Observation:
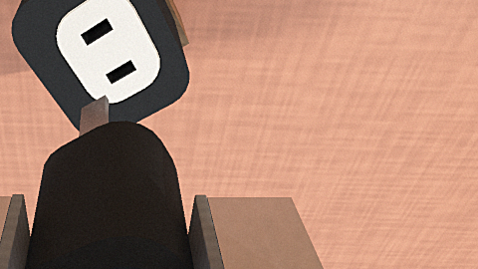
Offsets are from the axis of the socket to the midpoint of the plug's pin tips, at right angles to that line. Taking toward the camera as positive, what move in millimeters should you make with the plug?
5.2 mm
